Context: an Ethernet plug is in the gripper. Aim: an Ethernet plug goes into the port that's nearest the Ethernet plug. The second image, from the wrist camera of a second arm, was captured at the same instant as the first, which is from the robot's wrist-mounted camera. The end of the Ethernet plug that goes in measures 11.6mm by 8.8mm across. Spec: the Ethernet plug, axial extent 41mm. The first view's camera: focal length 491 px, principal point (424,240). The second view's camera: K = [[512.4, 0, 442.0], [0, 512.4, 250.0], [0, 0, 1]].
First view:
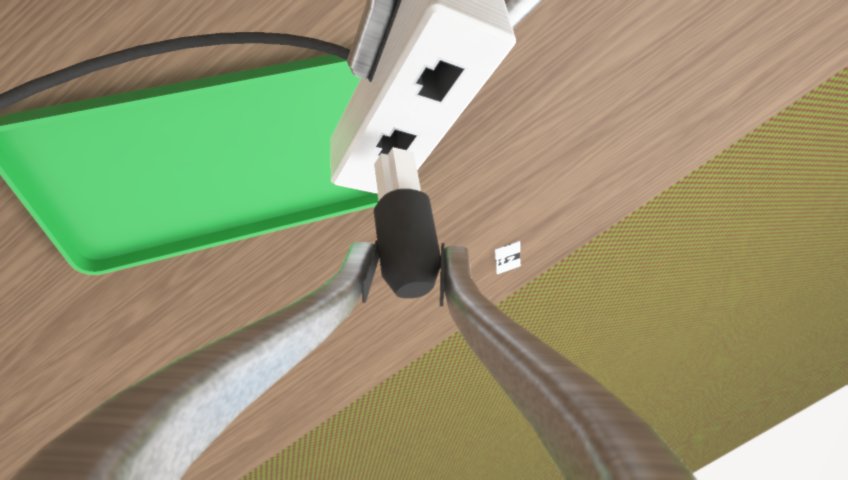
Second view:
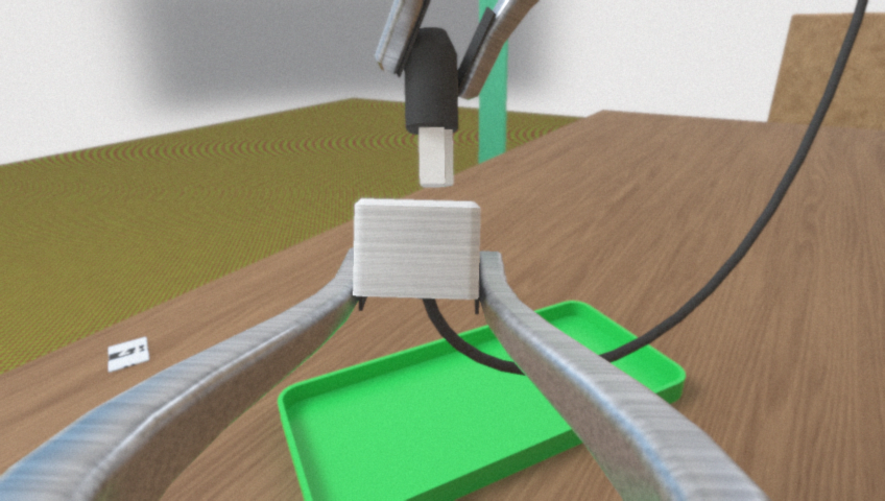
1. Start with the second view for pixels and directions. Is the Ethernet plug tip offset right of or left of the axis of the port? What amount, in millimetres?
1.5 mm right
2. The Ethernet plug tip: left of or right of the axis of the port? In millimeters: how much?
1.5 mm right
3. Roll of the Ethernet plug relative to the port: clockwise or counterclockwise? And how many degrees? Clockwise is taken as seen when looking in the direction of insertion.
0.4° clockwise
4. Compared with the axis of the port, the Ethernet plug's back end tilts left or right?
Left
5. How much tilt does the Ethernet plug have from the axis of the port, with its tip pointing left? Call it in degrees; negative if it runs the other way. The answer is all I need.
-2.7
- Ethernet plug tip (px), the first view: (394,161)
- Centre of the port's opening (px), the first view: (397,145)
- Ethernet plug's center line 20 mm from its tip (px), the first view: (403,219)
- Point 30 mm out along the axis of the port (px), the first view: (406,231)
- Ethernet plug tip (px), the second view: (433,185)
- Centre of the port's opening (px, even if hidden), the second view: (427,209)
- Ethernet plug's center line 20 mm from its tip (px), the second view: (431,112)
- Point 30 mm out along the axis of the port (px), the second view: (430,99)
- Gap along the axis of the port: 6.6 mm
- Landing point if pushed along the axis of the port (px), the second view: (432,209)
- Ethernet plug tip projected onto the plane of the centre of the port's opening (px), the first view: (392,144)
